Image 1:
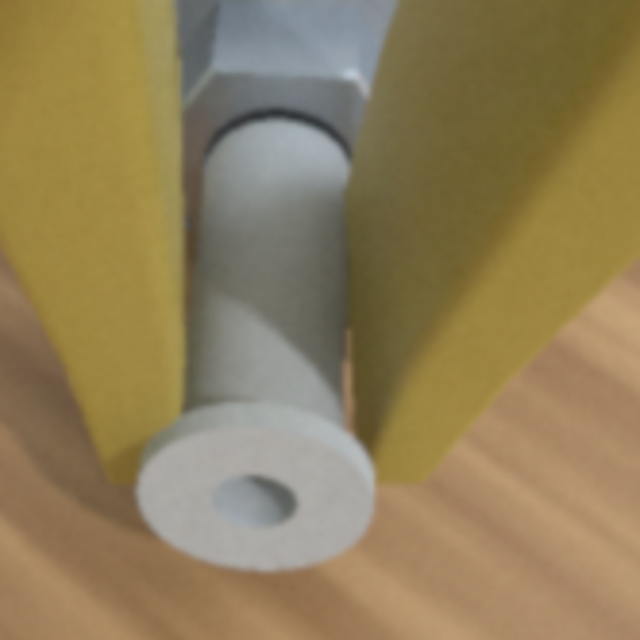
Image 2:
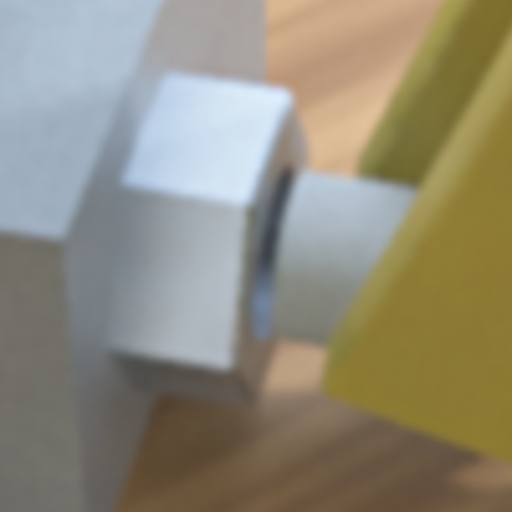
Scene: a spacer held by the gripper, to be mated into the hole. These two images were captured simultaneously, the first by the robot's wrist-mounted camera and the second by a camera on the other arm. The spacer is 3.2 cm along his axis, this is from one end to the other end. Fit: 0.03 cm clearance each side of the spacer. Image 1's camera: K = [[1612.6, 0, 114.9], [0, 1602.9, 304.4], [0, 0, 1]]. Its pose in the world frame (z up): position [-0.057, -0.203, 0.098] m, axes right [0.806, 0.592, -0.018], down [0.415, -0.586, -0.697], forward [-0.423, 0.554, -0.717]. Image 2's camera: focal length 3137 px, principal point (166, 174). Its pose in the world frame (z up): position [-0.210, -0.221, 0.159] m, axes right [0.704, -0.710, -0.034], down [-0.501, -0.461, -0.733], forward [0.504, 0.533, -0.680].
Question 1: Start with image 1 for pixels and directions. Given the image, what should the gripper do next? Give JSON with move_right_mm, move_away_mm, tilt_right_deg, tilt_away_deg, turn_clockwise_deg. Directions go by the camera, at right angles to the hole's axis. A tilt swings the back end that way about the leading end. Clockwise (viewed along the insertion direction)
{"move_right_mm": 0.0, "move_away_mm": -0.1, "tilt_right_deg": 0, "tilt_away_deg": 0, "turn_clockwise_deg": 0}
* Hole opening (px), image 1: (278, 166)
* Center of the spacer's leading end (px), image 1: (277, 176)
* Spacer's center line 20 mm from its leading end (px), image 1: (264, 367)
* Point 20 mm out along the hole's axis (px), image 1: (265, 354)
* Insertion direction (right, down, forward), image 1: [0.11, -0.71, 0.69]
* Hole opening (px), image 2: (275, 252)
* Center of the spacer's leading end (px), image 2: (292, 256)
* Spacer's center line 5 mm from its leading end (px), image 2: (367, 268)
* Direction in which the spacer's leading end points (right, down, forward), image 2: [-0.96, -0.16, 0.21]
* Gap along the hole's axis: 1 mm
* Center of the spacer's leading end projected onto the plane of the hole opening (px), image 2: (275, 253)
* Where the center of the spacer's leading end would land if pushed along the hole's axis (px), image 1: (278, 167)
